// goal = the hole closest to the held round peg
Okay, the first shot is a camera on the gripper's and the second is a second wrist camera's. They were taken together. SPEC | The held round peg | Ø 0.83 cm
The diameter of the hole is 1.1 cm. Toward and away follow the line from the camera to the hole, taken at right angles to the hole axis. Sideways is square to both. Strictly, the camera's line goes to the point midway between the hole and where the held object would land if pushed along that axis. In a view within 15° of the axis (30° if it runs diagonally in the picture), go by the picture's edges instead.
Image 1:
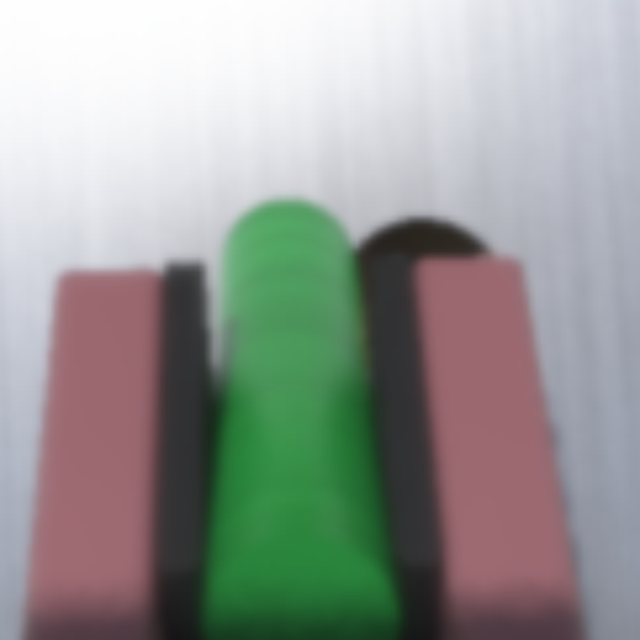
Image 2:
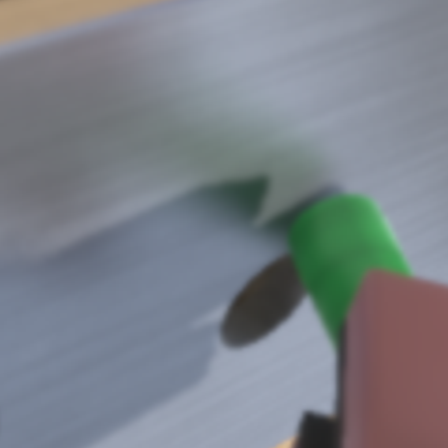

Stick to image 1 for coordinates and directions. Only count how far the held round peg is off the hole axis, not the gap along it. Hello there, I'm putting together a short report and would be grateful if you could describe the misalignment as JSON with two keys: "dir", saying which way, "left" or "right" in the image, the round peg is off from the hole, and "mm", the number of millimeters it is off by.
{"dir": "left", "mm": 8}
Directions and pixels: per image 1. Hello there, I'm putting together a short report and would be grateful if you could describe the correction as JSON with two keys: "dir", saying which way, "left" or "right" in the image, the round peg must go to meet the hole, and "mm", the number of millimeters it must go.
{"dir": "right", "mm": 8}
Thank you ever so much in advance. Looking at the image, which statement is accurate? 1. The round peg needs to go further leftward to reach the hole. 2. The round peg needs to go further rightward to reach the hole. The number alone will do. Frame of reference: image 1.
2
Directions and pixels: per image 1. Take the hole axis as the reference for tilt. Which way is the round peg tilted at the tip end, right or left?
Left
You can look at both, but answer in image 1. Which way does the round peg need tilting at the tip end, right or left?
Right
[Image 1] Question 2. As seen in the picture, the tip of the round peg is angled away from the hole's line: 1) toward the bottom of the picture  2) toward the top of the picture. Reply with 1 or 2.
2
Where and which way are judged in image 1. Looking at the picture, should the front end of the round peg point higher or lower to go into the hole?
lower
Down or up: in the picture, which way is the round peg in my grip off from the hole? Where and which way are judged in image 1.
up
